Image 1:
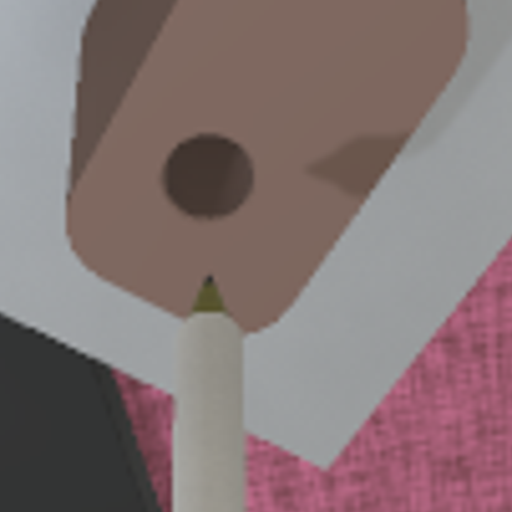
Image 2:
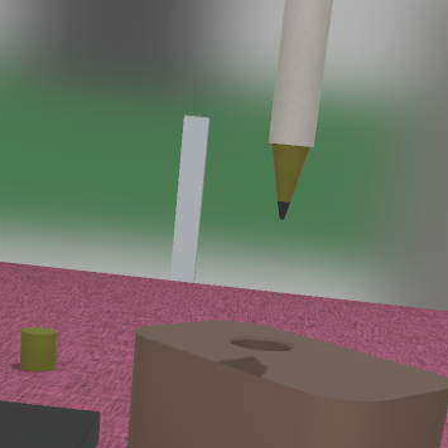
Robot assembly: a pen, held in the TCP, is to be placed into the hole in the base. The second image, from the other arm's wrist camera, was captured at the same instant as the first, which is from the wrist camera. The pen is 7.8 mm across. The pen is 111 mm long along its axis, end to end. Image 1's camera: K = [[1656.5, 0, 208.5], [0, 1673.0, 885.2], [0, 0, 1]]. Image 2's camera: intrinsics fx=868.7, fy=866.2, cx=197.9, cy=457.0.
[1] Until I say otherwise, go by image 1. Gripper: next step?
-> It's lined up and straight, so slide it straight in.
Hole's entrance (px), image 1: [208, 180]
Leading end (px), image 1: [209, 277]
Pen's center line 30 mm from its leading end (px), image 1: [209, 440]
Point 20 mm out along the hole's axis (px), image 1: [208, 272]
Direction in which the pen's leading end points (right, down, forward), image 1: [0.00, -0.80, 0.60]
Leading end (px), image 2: [281, 219]
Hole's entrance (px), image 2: [261, 343]
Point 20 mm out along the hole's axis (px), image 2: [275, 232]
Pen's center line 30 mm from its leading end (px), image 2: [305, 32]
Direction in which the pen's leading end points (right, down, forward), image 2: [-0.10, 0.94, 0.33]
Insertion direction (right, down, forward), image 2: [-0.10, 0.94, 0.33]
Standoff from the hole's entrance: 22.4 mm
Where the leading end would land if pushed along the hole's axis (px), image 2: [266, 344]
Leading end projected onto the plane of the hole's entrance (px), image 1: [209, 173]
